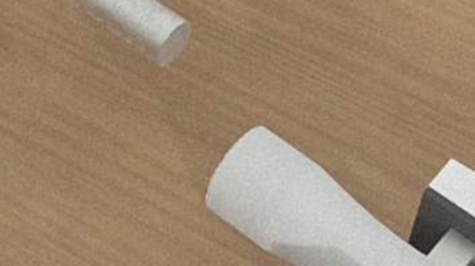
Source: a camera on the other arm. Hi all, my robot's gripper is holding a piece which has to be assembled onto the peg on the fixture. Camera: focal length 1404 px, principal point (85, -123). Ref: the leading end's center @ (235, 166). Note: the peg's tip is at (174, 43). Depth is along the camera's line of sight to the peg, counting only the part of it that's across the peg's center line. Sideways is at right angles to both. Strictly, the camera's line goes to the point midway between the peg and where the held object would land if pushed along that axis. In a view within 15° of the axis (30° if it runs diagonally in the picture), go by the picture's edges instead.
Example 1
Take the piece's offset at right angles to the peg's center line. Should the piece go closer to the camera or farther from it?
Farther
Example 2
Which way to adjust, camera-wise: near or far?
Far.
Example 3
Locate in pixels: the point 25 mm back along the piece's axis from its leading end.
(356, 255)
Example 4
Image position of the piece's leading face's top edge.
(262, 126)
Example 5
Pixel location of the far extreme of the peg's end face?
(182, 49)
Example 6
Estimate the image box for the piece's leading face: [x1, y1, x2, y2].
[204, 125, 265, 207]
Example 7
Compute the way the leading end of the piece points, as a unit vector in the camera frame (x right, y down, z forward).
[-0.74, -0.48, 0.48]
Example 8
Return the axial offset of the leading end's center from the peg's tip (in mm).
24.4 mm
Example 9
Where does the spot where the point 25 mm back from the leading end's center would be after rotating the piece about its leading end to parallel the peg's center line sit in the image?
(356, 255)
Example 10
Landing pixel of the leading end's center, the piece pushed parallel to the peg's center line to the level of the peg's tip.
(128, 87)
